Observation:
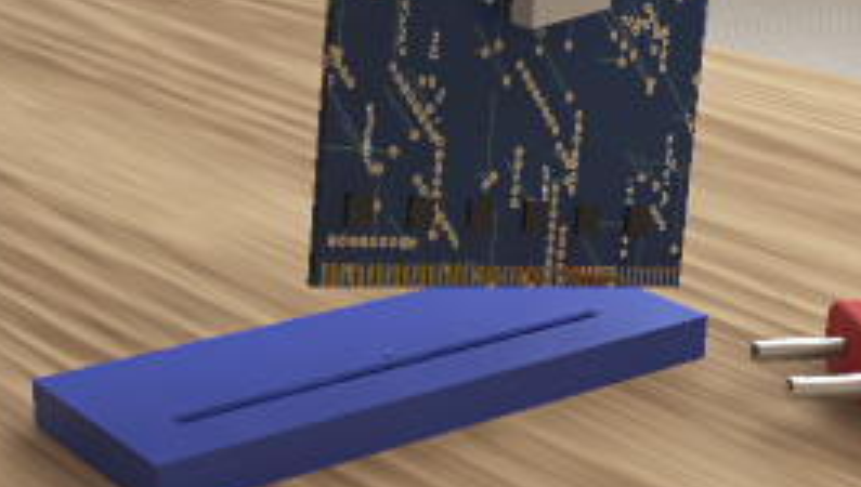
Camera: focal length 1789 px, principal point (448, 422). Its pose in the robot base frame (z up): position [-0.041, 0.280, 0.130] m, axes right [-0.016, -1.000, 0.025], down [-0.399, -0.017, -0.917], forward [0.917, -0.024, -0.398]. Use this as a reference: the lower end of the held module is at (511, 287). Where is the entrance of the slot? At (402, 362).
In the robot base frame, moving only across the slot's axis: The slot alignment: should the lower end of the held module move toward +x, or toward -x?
+x
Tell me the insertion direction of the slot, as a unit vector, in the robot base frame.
[0.00, 0.00, -1.00]
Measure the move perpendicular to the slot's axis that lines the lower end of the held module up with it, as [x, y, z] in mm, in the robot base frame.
[2.8, 19.2, 0.0]
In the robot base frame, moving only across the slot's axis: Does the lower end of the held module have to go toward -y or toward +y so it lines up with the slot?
+y
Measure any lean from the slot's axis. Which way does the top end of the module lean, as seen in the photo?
Right
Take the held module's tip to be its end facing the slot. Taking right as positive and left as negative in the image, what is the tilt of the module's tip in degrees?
-3°
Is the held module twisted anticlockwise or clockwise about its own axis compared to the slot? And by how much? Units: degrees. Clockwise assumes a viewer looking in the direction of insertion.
Anticlockwise, 5°
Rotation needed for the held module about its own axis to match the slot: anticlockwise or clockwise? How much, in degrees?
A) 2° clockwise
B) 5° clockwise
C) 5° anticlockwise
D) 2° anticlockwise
B
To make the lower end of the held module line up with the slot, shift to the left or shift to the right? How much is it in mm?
Left, 19 mm
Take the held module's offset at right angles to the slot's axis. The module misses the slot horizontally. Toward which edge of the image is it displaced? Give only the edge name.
right
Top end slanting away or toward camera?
away
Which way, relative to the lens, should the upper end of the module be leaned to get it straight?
Toward the lens
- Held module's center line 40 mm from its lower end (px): (531, 60)
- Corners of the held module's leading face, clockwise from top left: (318, 287), (664, 287), (671, 288), (324, 288)
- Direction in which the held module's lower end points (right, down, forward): [-0.08, 0.98, 0.16]
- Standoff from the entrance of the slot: 16 mm
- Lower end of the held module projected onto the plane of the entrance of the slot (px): (508, 369)
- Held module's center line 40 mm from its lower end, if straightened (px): (520, 65)
